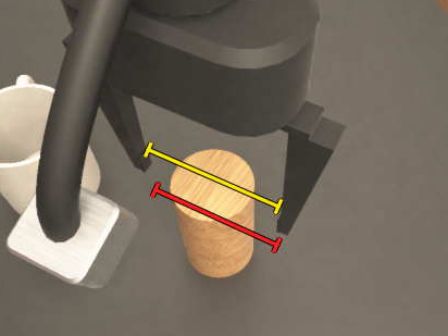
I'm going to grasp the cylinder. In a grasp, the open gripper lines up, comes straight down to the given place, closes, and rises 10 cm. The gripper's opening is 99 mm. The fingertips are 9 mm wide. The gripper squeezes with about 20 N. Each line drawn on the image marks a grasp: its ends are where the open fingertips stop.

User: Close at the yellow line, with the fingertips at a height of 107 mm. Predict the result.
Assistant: The fingers miss it, and close on air.
